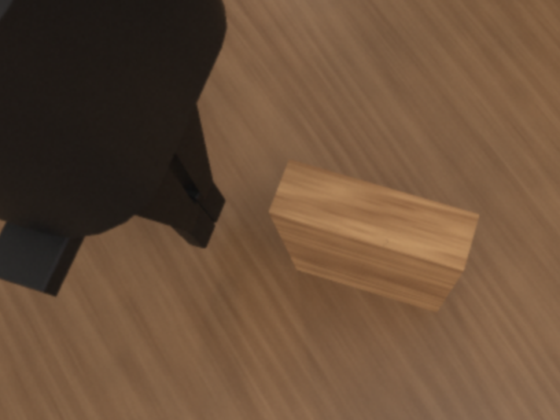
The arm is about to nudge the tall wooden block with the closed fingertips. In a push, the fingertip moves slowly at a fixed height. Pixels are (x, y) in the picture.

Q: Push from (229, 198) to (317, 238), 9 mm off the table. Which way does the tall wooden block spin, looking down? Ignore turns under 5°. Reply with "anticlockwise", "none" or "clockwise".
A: none
